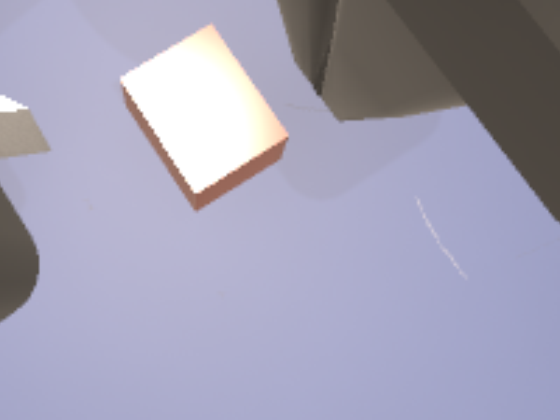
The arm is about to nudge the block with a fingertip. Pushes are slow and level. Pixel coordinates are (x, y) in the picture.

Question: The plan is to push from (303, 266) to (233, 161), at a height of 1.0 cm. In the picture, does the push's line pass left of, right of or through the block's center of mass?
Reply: Through it

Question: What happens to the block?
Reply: It slides along with almost no turn.
